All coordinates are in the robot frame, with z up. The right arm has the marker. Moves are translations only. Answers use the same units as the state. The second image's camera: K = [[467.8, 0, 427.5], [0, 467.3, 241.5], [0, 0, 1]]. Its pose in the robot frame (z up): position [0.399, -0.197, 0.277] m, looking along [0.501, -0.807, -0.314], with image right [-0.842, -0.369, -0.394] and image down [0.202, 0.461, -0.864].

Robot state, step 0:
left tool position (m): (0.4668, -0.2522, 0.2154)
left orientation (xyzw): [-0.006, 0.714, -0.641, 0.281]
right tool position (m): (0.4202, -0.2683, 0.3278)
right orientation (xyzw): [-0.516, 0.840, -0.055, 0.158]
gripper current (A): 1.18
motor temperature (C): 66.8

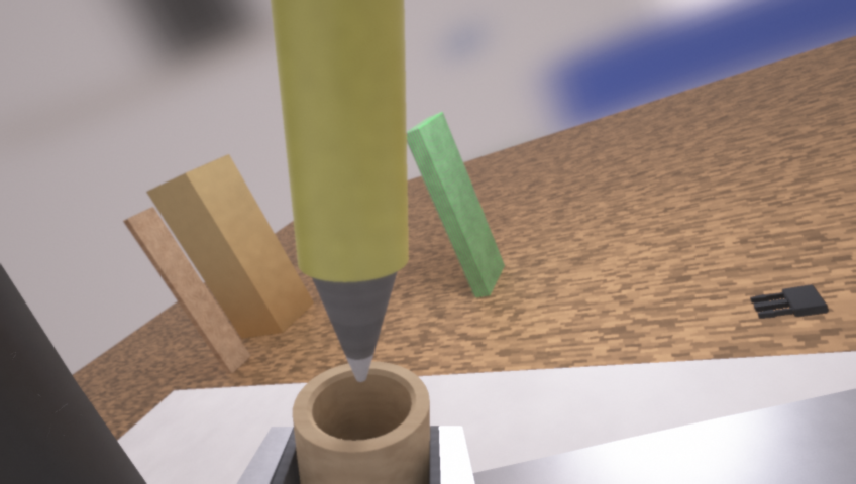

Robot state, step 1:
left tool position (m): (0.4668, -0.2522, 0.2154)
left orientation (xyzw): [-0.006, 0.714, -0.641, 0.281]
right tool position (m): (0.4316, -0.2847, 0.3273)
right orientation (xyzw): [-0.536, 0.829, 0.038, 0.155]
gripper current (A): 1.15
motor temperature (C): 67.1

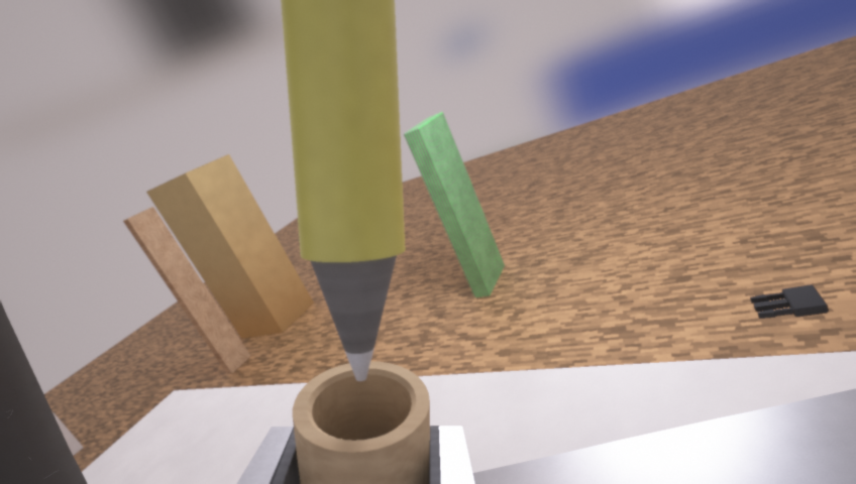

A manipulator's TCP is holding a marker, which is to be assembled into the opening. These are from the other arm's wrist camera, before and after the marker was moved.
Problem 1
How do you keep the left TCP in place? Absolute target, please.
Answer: (0.4668, -0.2522, 0.2154)
